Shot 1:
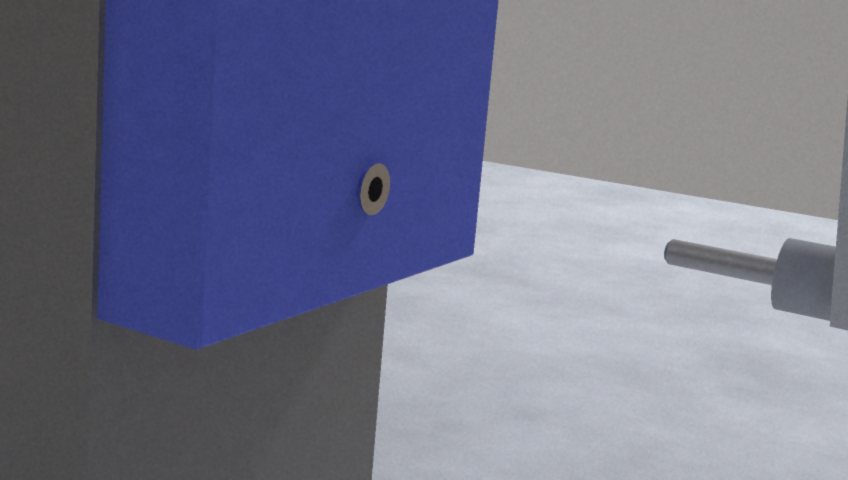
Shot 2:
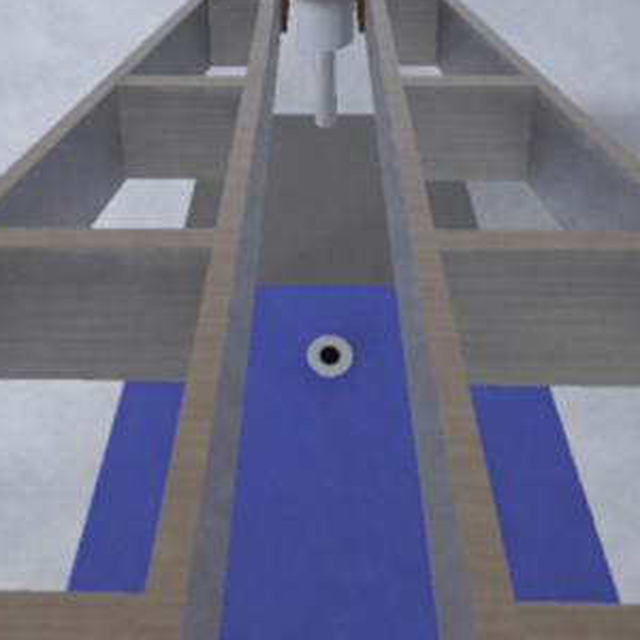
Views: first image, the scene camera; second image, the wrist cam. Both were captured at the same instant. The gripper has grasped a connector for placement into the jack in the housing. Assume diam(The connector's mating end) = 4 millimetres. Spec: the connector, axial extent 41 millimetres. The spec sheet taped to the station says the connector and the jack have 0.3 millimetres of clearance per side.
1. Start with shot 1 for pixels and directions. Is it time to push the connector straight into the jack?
Yes. It's lined up and straight, so guide it straight in.
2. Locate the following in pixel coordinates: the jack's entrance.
(375, 189)
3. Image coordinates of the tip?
(667, 250)
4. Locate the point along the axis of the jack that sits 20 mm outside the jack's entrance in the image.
(474, 210)
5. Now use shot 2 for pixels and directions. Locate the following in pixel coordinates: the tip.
(326, 123)
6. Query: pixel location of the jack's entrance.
(329, 355)
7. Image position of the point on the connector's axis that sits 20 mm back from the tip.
(323, 26)
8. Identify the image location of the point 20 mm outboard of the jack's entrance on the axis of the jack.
(329, 275)
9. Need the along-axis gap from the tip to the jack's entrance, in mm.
54.3 mm
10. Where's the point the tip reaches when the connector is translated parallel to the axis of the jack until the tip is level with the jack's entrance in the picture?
(328, 355)
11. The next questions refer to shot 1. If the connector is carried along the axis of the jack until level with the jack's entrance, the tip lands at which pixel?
(376, 189)
